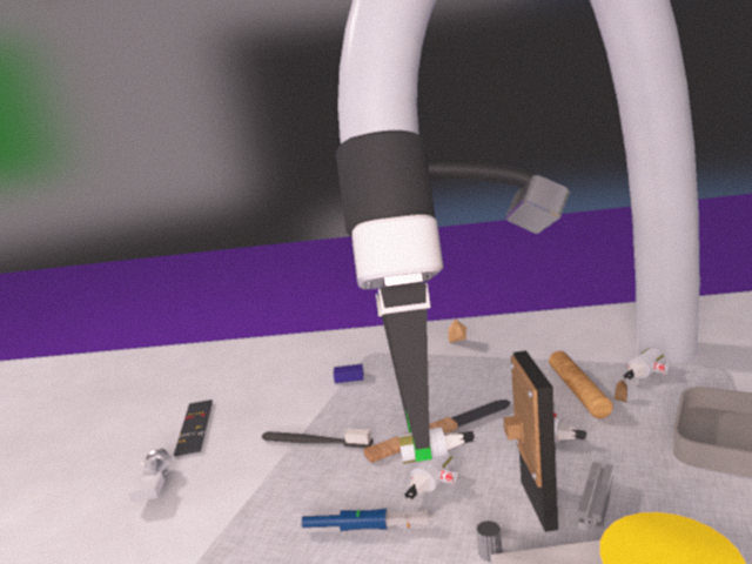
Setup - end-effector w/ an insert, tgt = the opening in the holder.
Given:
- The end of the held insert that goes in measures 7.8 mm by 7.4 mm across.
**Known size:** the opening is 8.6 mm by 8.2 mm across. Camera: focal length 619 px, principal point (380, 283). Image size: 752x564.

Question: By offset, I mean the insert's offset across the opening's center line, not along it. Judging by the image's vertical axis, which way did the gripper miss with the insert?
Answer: Down
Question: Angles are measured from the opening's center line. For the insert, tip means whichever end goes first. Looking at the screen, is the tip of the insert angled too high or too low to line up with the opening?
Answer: Too high
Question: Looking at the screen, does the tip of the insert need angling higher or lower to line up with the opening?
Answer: Lower
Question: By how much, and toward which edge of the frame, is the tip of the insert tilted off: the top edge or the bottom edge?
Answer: 2° toward the top edge
